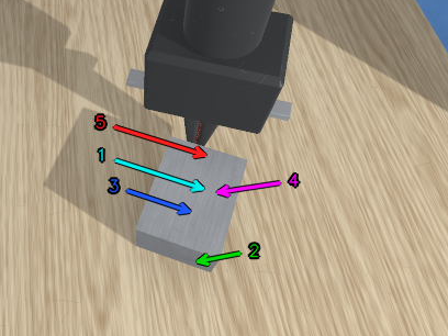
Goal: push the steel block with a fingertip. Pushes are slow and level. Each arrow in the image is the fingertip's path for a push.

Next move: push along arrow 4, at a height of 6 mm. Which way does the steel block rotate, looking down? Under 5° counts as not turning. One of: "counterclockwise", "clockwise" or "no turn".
counterclockwise
